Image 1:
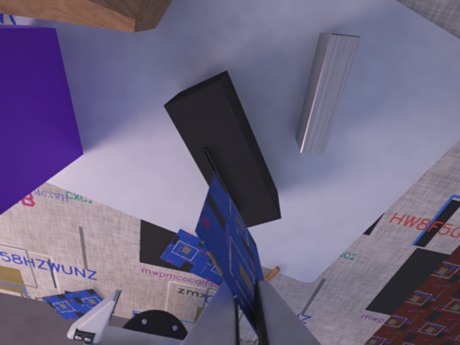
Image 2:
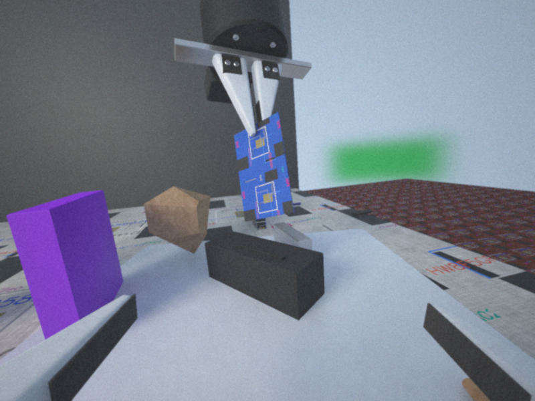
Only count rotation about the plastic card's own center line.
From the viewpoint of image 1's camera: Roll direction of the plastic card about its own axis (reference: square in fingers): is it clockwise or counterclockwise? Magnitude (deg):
30° counterclockwise
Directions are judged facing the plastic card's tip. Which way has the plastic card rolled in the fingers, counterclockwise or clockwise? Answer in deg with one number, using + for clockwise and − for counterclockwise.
30
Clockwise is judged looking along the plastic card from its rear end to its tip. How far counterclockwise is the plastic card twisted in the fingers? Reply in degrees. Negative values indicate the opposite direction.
30
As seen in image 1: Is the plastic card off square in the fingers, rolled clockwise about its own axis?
No
